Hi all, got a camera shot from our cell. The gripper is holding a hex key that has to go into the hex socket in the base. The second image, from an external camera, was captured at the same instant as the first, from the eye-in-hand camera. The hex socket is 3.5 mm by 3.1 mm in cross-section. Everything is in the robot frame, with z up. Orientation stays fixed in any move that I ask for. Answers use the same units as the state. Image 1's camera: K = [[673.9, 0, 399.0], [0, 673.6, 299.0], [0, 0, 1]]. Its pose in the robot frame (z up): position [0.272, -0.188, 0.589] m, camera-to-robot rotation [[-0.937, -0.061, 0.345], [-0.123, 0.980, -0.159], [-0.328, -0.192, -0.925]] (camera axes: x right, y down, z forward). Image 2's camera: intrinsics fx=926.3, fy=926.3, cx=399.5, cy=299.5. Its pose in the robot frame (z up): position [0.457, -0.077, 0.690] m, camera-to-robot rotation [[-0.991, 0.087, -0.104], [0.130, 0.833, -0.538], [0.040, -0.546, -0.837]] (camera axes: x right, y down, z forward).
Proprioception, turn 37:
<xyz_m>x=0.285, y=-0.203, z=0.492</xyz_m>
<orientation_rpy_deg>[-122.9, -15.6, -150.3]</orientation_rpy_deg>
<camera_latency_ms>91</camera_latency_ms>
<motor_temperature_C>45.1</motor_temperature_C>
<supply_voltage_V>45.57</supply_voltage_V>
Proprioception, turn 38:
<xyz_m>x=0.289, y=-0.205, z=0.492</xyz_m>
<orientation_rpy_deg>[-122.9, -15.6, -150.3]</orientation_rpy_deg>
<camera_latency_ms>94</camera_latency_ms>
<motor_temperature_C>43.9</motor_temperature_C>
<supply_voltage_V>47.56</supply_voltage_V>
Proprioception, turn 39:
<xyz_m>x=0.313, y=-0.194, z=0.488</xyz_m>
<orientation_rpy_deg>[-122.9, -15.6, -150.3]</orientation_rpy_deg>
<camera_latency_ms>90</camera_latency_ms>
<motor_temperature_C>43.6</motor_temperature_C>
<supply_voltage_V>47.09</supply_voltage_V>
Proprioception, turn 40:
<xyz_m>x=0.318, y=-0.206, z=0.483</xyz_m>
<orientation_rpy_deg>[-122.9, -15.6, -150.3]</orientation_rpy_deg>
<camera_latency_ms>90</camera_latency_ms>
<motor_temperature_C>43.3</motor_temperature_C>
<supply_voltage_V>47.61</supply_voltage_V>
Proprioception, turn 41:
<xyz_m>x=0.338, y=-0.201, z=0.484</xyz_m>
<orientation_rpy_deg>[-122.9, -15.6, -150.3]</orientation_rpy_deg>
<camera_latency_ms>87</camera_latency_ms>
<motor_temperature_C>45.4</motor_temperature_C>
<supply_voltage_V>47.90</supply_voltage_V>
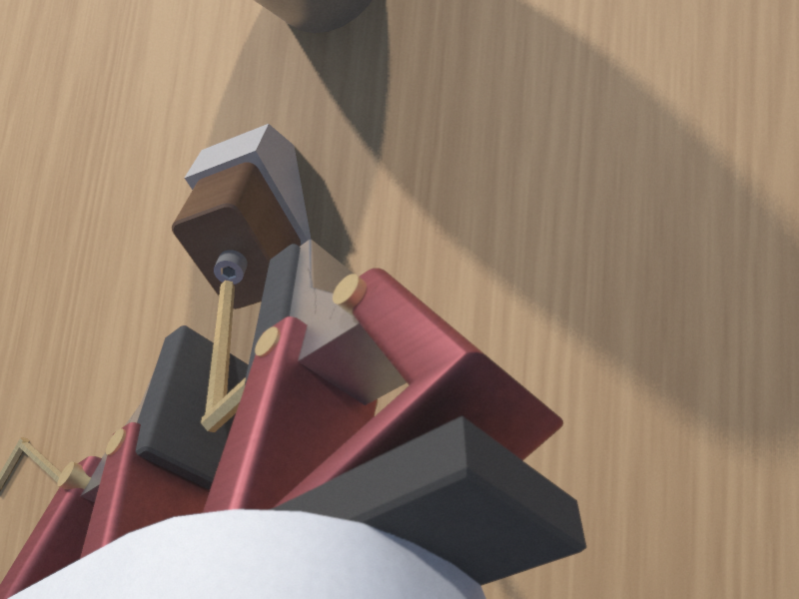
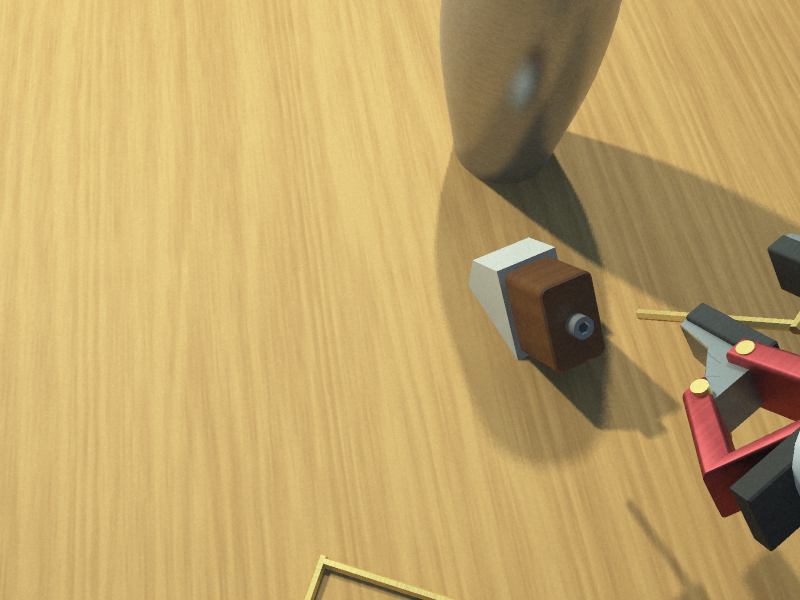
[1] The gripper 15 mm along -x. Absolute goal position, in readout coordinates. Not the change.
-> x=0.323, y=-0.201, z=0.484

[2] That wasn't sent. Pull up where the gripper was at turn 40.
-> x=0.318, y=-0.206, z=0.483

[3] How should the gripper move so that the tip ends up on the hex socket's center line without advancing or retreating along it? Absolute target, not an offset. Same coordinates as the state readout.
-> x=0.345, y=-0.194, z=0.479
